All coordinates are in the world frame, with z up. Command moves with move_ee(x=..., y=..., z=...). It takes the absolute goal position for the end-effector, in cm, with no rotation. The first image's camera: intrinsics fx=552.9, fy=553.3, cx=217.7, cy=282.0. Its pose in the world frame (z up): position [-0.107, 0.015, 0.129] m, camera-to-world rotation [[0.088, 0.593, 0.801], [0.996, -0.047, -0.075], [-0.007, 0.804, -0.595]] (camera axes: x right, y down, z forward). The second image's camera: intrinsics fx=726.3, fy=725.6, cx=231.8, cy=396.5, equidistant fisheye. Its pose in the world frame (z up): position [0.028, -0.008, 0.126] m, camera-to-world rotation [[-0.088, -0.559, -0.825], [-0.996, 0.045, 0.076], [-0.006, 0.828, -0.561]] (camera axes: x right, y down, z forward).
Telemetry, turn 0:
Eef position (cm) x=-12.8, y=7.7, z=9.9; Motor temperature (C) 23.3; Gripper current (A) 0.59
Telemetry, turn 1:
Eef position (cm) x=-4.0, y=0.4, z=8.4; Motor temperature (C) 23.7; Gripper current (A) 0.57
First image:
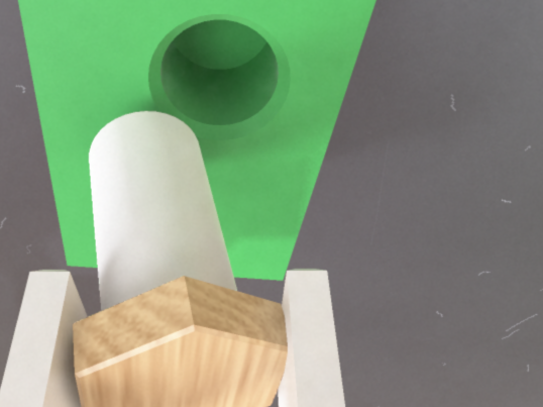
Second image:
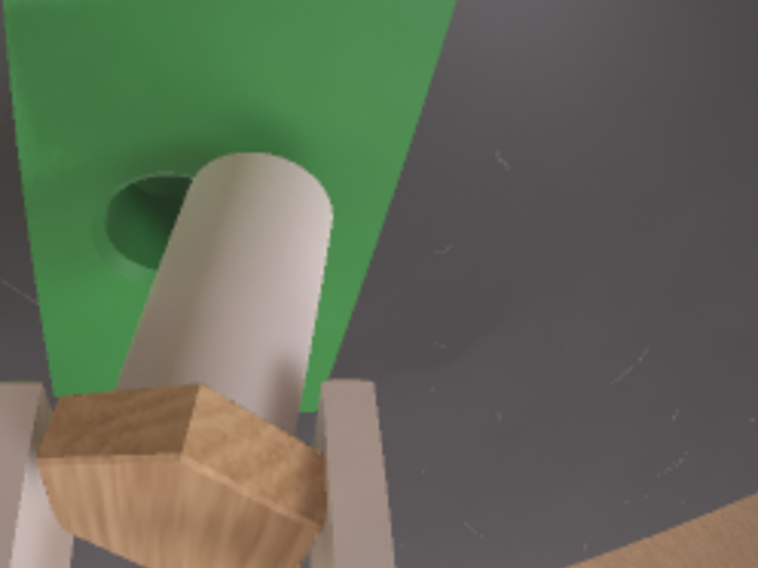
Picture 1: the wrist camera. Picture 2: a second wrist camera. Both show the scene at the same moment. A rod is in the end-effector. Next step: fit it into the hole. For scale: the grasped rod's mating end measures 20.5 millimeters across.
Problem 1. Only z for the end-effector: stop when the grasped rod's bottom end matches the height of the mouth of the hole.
move_ee(x=-4.0, y=0.4, z=7.9)
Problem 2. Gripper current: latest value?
0.57 A
